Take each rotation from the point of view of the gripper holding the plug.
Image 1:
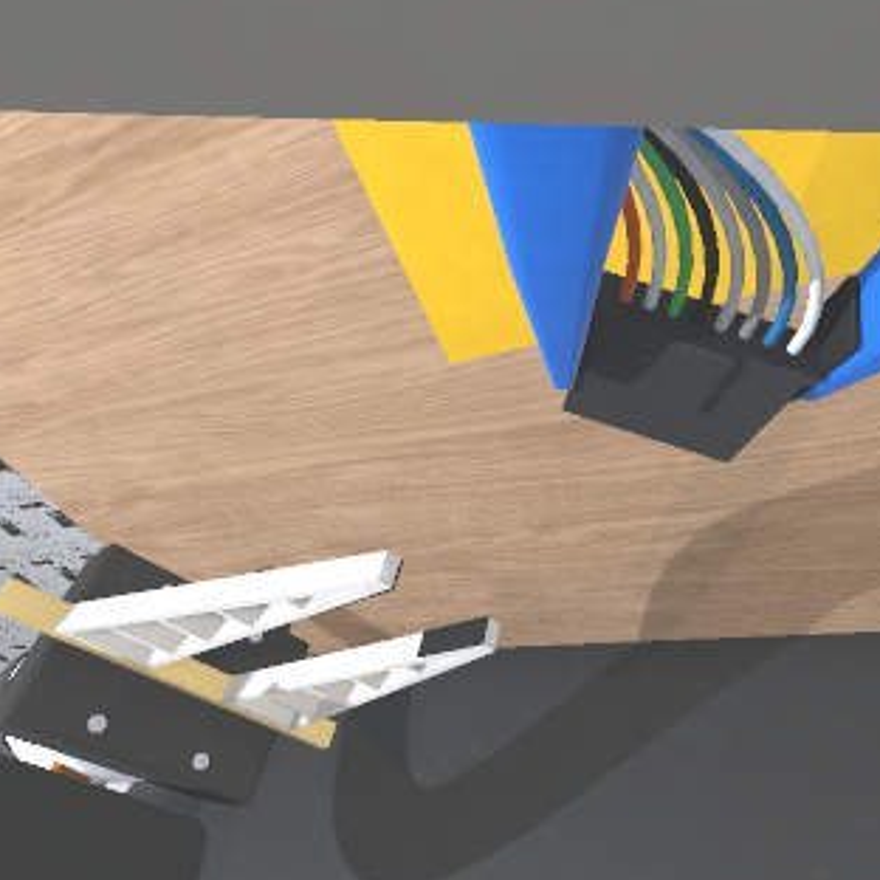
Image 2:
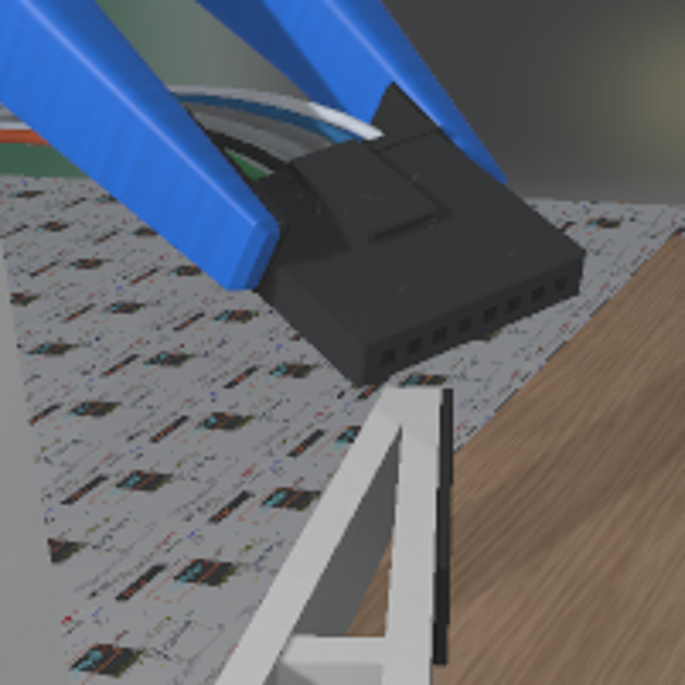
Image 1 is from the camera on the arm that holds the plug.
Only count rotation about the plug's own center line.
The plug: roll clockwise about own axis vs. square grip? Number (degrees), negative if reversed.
14.2

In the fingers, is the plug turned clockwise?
Yes
